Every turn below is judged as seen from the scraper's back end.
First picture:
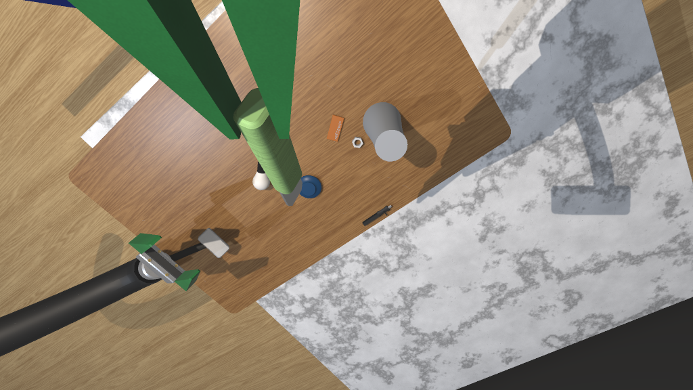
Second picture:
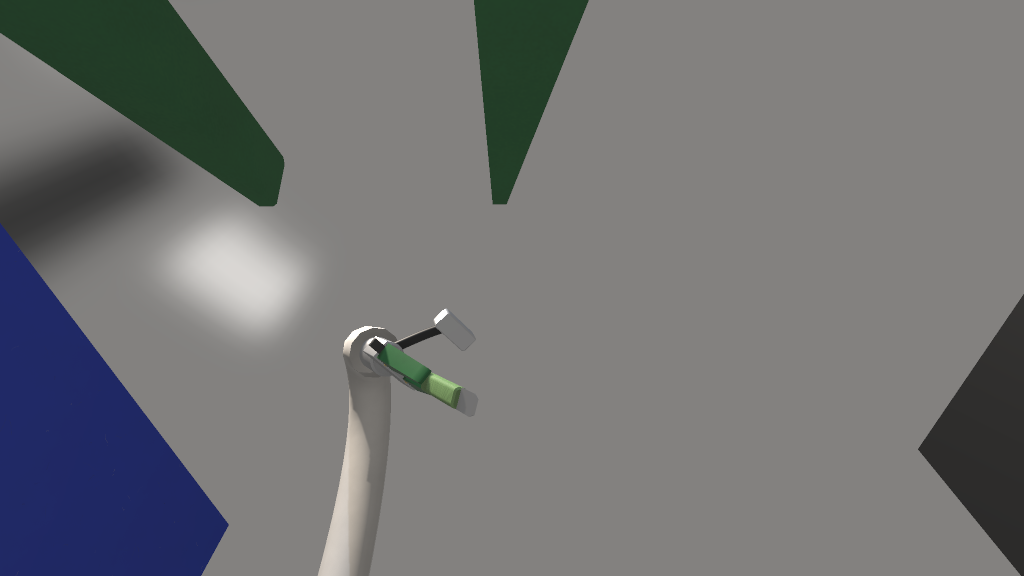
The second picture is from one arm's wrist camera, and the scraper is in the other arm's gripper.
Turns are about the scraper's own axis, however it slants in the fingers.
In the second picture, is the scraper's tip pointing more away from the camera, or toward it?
Toward

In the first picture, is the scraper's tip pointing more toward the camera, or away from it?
Away

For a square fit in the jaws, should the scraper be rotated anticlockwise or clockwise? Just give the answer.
Anticlockwise
